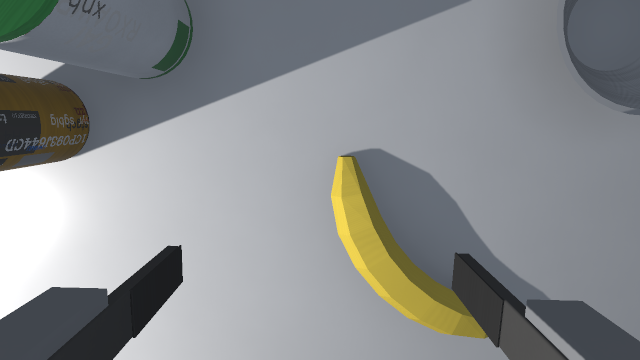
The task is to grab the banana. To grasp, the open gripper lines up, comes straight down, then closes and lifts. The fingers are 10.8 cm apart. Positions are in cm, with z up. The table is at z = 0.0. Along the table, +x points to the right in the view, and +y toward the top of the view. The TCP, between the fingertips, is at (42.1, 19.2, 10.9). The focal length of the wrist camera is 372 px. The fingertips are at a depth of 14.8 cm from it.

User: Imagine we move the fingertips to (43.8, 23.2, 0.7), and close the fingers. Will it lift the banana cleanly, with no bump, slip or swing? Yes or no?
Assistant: No

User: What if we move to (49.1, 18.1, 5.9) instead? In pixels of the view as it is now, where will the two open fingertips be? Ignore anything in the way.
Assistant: (349, 245) and (550, 251)
